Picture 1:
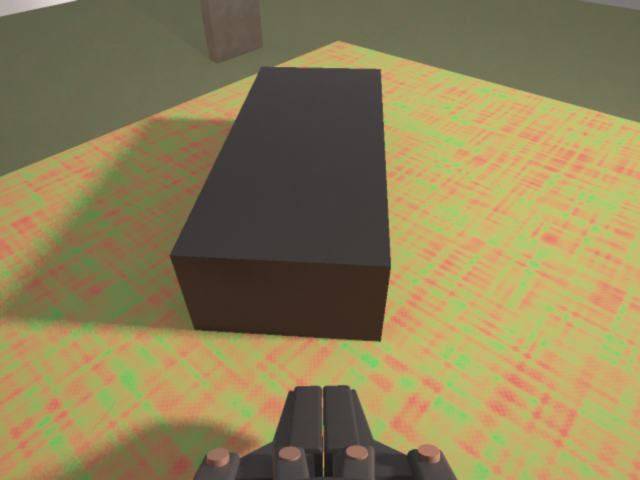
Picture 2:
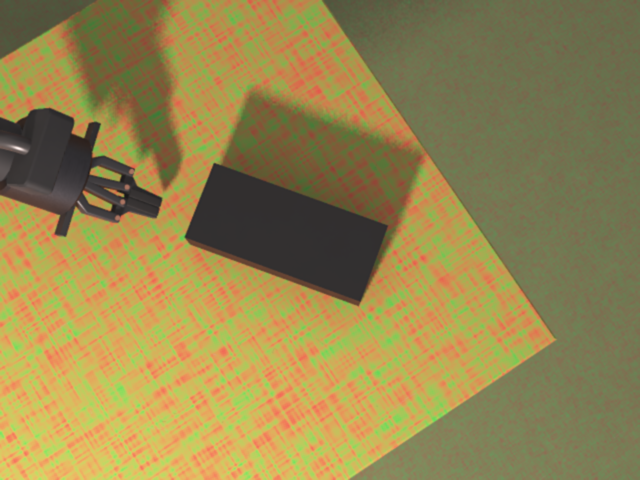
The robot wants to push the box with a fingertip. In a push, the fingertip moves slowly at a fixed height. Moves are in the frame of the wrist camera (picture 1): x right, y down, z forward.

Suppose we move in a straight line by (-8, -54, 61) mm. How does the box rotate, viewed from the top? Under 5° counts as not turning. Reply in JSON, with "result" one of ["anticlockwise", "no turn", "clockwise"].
{"result": "no turn"}
